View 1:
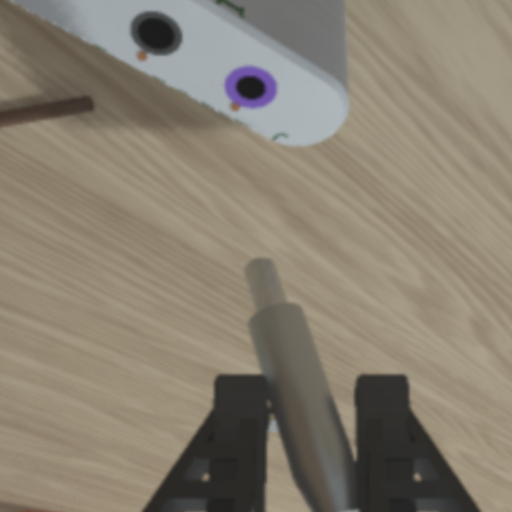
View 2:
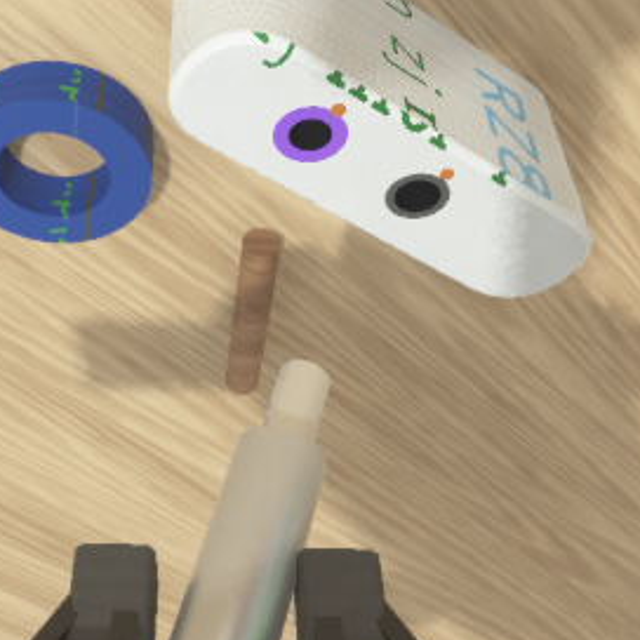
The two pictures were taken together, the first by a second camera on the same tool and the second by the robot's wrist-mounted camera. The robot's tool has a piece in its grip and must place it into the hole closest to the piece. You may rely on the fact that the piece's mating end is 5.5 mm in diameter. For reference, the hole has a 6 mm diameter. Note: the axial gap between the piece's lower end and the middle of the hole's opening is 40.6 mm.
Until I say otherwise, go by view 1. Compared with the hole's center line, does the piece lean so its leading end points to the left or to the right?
Left

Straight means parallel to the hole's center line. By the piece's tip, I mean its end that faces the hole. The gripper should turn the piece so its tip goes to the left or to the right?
So the tip goes to the right.

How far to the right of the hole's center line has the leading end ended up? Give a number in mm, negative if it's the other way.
3.1

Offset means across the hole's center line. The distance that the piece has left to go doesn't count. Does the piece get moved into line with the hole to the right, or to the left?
left

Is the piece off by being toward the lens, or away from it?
Away from the lens, 1.7 mm.

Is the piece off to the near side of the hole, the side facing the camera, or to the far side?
far

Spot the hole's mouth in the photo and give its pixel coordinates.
(250, 87)

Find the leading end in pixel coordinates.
(258, 264)

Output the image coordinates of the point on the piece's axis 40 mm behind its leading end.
(331, 493)

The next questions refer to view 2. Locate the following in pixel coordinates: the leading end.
(307, 370)

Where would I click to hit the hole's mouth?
(310, 135)

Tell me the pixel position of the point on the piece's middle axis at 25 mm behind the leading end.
(243, 580)

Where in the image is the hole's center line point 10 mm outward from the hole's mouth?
(314, 186)

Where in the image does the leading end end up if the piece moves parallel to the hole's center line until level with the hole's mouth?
(289, 124)

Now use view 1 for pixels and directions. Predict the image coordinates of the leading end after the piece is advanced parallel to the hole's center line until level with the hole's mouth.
(266, 96)
